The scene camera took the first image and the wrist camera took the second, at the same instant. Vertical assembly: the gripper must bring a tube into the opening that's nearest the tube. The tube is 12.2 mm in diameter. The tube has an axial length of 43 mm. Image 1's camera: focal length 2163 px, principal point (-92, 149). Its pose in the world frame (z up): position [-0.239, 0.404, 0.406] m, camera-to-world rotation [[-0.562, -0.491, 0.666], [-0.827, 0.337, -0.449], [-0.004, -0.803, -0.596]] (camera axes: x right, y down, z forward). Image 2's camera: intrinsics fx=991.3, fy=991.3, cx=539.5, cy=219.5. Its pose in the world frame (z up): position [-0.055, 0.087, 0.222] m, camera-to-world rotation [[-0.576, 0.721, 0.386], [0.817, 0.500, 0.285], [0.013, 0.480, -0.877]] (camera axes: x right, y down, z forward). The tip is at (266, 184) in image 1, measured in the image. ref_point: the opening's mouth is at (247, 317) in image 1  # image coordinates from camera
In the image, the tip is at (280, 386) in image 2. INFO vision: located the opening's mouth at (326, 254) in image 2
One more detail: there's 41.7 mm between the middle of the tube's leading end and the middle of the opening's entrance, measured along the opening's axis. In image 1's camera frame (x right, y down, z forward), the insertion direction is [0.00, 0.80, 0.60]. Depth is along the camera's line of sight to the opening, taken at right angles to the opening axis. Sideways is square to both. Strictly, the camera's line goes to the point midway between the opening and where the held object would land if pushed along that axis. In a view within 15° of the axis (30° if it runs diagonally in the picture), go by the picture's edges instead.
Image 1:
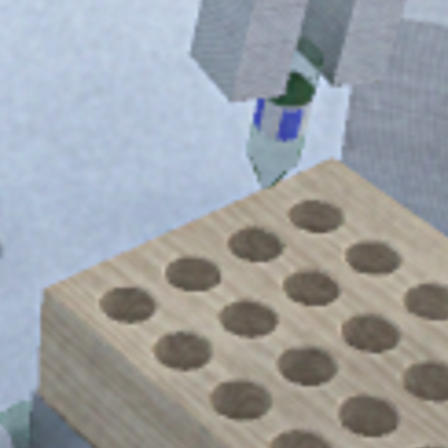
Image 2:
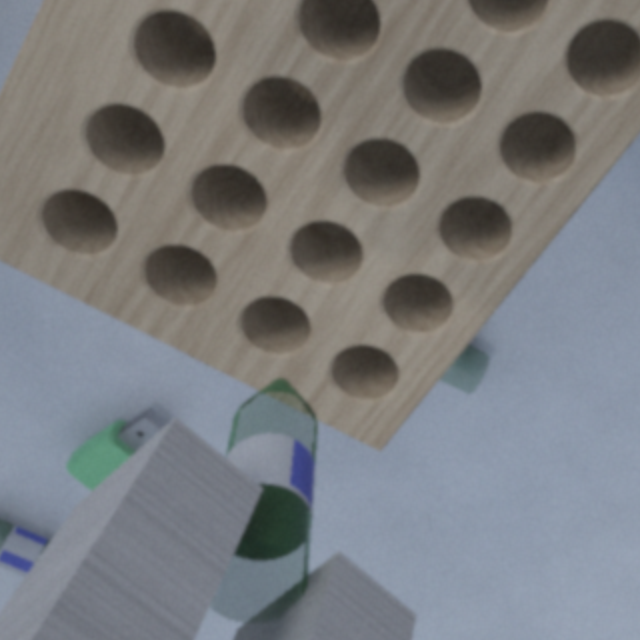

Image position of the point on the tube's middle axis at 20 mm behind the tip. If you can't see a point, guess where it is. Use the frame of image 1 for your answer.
(279, 125)
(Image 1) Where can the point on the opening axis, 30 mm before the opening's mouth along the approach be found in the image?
(259, 222)
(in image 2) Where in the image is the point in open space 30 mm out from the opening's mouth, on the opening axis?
(294, 345)
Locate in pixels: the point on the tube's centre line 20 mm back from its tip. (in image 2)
(270, 464)
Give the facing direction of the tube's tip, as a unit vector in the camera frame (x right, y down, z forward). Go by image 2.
[-0.17, -0.39, 0.91]
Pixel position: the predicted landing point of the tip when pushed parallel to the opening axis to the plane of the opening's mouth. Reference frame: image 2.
(327, 251)
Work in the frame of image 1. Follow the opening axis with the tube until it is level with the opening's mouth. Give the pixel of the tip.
(250, 318)
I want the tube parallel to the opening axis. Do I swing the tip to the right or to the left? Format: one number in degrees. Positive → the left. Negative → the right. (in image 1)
-4
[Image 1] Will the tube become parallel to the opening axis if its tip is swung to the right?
Yes
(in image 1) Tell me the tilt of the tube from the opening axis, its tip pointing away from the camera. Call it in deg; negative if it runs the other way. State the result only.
+10
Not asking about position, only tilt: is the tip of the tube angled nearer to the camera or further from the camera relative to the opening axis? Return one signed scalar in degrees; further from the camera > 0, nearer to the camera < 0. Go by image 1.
+10
